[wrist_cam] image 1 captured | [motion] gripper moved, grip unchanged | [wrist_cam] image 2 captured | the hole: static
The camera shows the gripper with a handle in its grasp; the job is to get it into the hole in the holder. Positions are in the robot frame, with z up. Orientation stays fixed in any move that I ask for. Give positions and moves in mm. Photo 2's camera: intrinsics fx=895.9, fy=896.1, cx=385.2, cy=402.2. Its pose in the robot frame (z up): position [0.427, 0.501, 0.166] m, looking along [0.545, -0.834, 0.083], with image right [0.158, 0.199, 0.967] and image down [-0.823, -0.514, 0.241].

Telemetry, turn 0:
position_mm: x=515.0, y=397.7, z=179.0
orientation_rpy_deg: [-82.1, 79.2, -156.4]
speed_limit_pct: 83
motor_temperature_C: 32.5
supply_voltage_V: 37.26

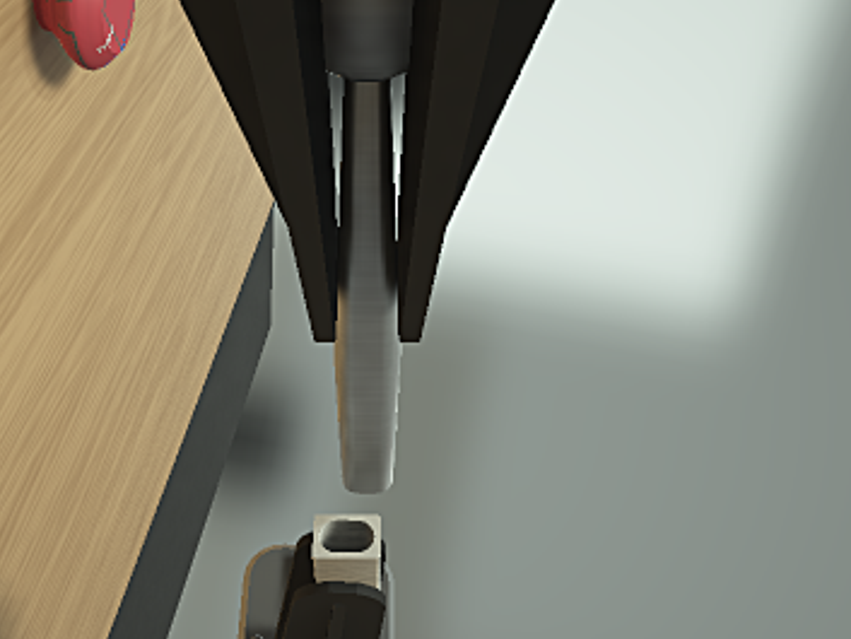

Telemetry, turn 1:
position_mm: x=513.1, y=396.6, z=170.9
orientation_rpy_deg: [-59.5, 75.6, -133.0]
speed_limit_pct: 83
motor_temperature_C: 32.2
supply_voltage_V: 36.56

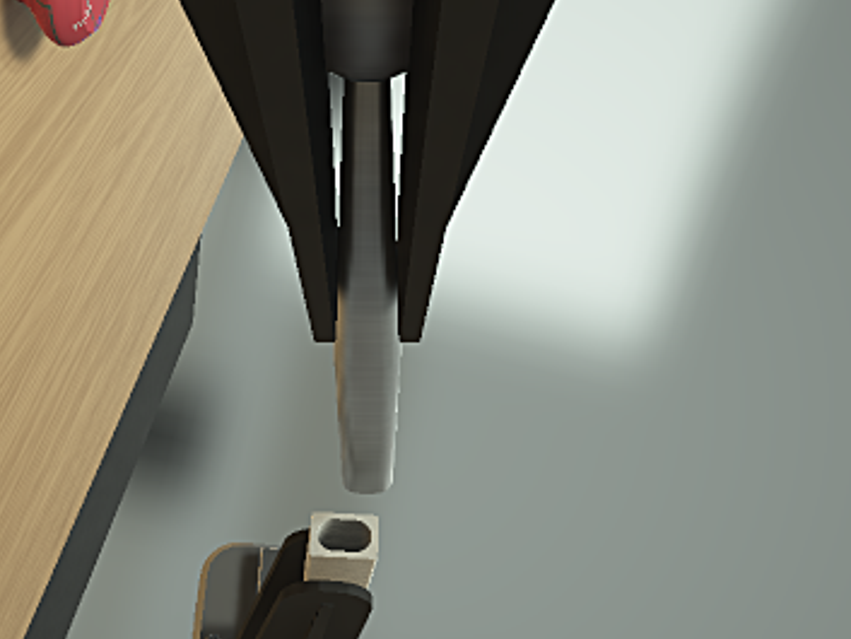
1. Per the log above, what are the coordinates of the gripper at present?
x=513.1, y=396.6, z=170.9
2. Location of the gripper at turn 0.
x=515.0, y=397.7, z=179.0
